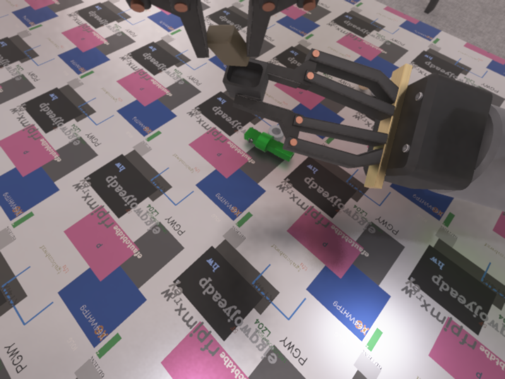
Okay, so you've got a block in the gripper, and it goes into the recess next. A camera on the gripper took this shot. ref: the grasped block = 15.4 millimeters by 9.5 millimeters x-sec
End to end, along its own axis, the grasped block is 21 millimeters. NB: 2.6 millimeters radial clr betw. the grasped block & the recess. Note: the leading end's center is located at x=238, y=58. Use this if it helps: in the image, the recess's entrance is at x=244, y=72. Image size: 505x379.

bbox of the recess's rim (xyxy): [224, 57, 264, 88]

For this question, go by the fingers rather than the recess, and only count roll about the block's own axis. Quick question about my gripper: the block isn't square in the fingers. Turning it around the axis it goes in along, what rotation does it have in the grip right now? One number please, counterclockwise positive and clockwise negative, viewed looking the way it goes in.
-21°
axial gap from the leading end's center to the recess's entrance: 12.5 mm
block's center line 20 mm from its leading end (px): x=219, y=35

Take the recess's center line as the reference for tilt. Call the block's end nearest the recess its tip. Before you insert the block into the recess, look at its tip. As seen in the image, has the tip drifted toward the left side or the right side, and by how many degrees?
The right side, 16 degrees

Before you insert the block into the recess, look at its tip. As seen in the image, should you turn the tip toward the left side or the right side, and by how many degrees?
The left side, 16 degrees
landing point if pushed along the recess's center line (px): x=241, y=69

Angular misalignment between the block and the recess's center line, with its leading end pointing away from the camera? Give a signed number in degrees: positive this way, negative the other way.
-10

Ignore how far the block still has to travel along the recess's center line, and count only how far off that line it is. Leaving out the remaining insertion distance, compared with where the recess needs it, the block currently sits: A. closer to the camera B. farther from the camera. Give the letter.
B

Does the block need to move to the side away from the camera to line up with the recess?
No
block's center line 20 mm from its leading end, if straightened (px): x=231, y=36
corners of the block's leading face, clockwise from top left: x=229, y=51, x=250, y=52, x=246, y=65, x=225, y=64
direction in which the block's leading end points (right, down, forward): [0.40, 0.12, 0.91]
